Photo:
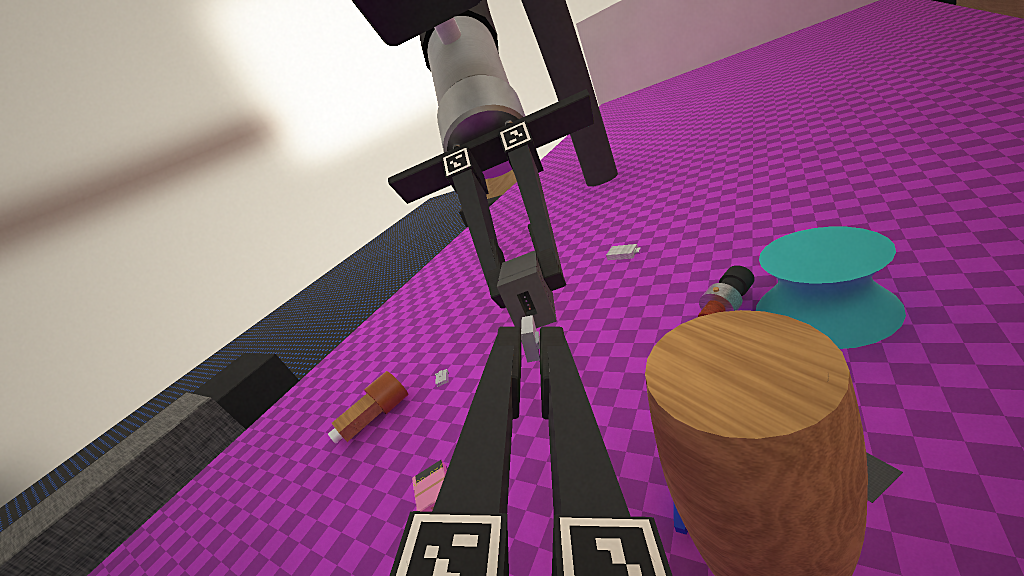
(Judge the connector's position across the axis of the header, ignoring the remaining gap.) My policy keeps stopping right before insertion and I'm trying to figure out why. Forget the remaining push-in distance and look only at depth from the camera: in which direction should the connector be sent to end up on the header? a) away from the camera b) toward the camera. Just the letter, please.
b
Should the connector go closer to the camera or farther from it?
Closer
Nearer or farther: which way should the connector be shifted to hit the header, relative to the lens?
Nearer
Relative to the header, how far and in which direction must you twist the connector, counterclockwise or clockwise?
Twist it 9° counterclockwise.
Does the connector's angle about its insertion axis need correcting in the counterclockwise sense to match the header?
Yes.
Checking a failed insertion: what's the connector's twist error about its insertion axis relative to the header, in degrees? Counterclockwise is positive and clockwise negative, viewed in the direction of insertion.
-9°
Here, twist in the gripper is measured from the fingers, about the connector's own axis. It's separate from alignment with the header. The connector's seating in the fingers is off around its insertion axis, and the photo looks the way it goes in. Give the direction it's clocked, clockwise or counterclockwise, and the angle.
counterclockwise, 13°
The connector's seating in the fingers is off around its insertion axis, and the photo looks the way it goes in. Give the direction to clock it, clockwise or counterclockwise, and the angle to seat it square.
clockwise, 13°
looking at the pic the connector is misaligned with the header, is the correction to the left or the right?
to the left
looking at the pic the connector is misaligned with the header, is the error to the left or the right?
to the right
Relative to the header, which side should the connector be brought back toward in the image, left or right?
Left
